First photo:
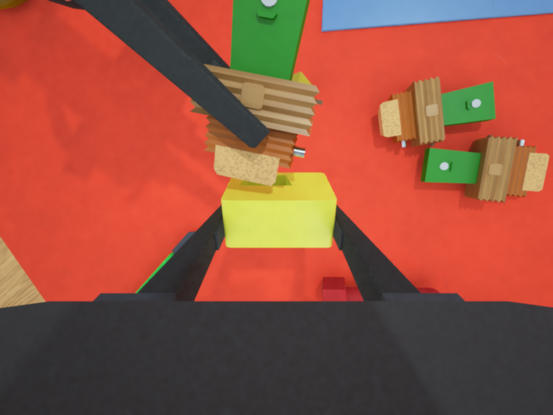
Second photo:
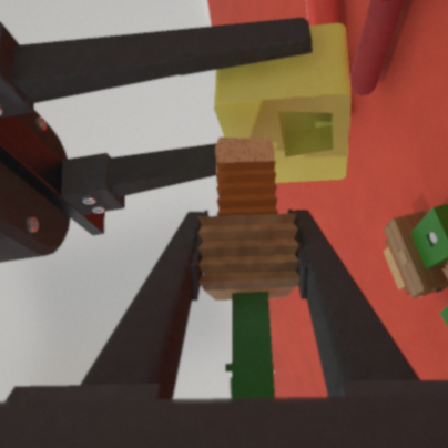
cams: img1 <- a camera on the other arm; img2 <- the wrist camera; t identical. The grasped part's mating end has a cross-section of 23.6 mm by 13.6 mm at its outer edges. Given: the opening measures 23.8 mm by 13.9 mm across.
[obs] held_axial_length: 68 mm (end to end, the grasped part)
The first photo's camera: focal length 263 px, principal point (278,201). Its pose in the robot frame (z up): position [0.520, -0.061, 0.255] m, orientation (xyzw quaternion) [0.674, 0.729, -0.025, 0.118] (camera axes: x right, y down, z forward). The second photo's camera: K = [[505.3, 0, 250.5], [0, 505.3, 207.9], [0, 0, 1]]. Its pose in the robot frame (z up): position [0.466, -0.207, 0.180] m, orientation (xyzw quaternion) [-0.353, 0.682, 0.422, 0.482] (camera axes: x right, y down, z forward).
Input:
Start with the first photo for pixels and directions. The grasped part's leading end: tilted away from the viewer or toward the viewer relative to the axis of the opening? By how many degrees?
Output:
0 degrees
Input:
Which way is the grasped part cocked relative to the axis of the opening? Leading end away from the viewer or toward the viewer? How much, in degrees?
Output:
0 degrees
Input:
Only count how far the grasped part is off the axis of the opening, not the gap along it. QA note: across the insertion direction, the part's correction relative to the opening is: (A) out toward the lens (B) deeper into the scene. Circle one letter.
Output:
B
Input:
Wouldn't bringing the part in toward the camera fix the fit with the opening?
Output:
No
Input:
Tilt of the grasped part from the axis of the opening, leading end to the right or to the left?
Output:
left
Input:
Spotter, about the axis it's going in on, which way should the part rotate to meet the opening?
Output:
Counterclockwise
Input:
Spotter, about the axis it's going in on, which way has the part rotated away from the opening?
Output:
Clockwise
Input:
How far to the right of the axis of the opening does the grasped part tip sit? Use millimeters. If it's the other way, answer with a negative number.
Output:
-7.7
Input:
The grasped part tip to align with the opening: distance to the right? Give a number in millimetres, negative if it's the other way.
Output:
7.7
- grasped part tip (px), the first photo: (248,175)
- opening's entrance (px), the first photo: (266,180)
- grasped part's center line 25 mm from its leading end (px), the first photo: (257,110)
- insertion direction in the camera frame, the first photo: [0.00, 0.91, 0.42]
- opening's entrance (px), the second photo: (307,134)
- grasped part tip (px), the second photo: (245,151)
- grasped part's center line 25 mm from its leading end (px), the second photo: (248,248)
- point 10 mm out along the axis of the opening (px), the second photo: (308,167)
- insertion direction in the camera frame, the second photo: [0.01, -0.92, 0.40]
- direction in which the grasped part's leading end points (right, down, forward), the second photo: [-0.03, -0.97, 0.23]
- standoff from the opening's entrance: 7.8 mm
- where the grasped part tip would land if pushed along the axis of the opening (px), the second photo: (245,125)
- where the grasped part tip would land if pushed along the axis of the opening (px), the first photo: (249,193)
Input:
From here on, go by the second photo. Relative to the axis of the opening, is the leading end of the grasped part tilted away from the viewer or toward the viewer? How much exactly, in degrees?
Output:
toward, 10 degrees
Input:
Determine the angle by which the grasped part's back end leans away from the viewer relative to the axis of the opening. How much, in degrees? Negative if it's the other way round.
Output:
10
